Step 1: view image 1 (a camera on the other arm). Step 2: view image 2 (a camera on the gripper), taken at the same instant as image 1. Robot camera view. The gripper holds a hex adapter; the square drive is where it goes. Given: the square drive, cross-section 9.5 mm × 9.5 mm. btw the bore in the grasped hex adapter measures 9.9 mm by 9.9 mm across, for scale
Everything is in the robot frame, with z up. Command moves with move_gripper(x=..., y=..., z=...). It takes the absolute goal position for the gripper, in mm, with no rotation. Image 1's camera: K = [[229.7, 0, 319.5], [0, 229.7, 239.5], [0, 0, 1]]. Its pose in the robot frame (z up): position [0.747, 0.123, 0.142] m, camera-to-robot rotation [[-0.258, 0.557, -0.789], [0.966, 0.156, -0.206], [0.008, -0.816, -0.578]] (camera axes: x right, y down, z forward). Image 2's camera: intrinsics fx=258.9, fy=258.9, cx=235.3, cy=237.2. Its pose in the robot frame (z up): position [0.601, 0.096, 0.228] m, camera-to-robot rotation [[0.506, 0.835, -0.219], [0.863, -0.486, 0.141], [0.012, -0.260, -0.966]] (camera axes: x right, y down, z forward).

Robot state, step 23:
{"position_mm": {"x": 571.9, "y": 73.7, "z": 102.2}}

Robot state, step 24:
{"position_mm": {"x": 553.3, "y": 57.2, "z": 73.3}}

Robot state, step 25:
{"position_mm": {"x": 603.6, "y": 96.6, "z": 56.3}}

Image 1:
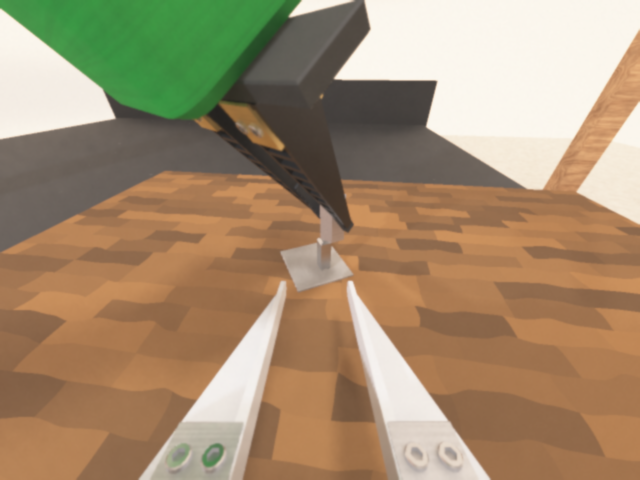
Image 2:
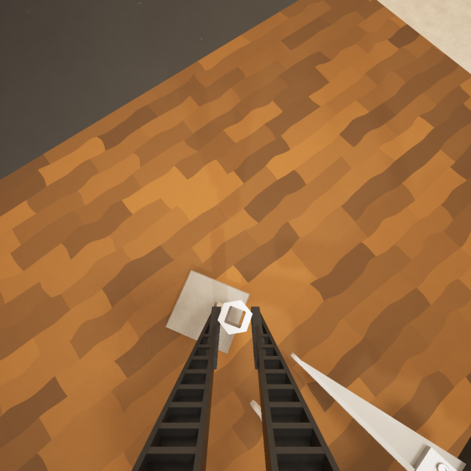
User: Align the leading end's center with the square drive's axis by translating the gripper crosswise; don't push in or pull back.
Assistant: move_gripper(x=594.0, y=88.1, z=56.3)
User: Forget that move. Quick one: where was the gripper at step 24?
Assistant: {"x": 553.3, "y": 57.2, "z": 73.3}
